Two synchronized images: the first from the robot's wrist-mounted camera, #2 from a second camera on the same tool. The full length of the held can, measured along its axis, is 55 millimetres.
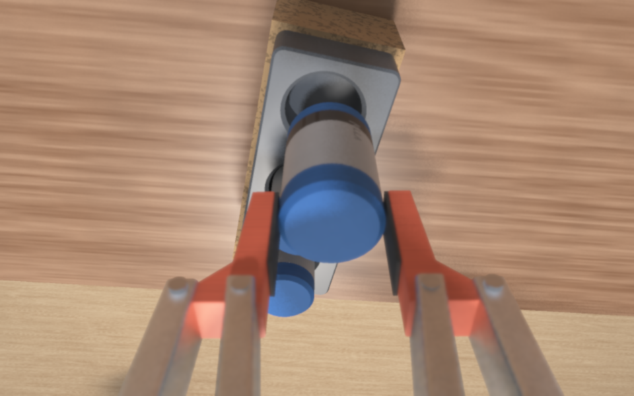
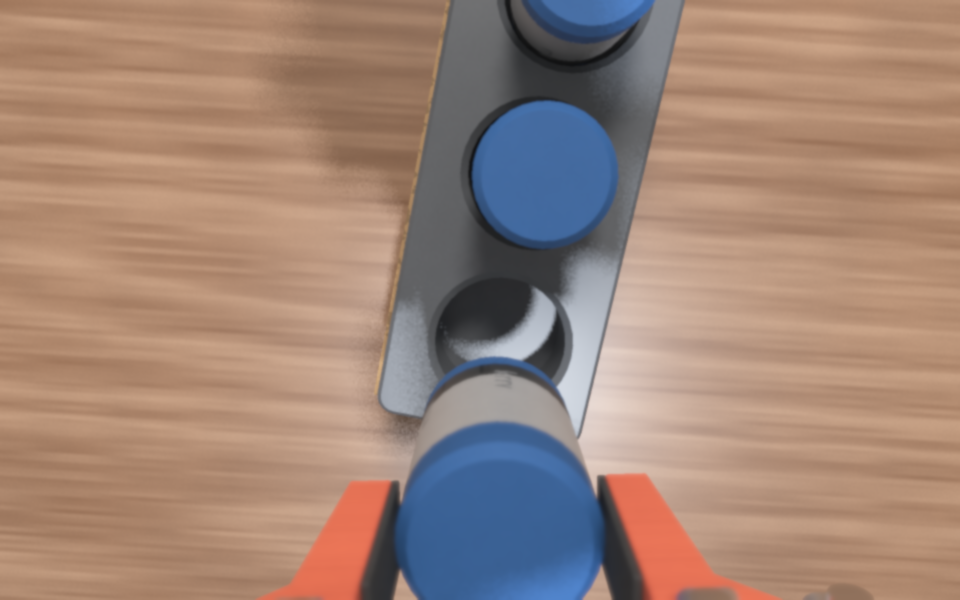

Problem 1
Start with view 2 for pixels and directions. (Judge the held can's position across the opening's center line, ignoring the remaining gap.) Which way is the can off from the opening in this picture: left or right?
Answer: left
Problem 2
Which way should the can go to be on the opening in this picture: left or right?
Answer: right
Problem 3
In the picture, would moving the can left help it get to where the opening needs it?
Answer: No
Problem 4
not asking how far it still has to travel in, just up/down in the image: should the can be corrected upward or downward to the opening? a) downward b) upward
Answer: b
